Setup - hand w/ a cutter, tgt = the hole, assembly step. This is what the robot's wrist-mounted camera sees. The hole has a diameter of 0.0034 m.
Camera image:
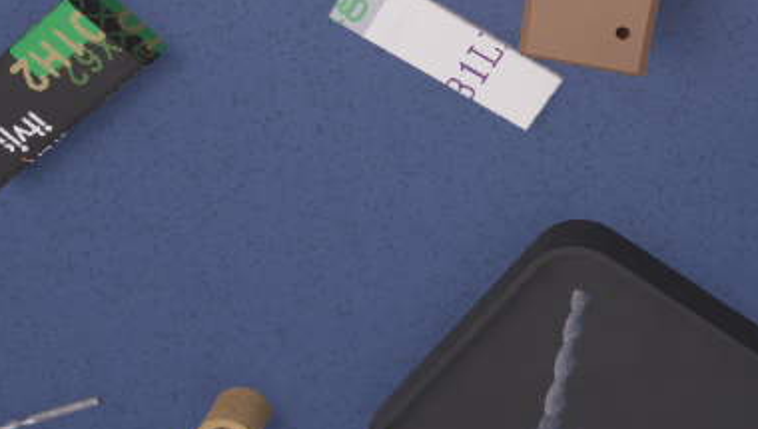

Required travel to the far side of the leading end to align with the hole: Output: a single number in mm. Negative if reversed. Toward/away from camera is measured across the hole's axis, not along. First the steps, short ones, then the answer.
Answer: Leading end at (582, 294), hole at (622, 33)
Gap along the axis ≈ 88.9 mm
Pushed straight in, it lands at (632, 53)
Its miss has a component of 17.6 px to the far side
Scale that way ≈ 3.67 px/mm
Offset = 17.6 / 3.67 = 4.8 mm
=> -4.8
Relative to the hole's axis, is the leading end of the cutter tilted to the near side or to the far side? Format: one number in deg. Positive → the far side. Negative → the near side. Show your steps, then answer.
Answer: If it were straight, the cutter would be seen about 41° from end-on
It's seen about 39° from end-on
Its back end leans 41 - 39 = 2° to the near side, so its leading end points to the far side
=> 2
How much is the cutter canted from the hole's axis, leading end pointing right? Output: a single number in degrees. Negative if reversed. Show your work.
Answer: Leading end at (582, 294)
20 mm back along its center line: (561, 379)
If it were straight, that would be at (564, 383)
The difference has a component of 3.0 px left
At about 6.72 px/mm, that's 3.0 / 6.72 = 0.4 mm
Its back end leans asin(0.4 / 20) = 1° that way, so its leading end points right
=> 1
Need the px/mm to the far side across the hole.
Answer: 3.7
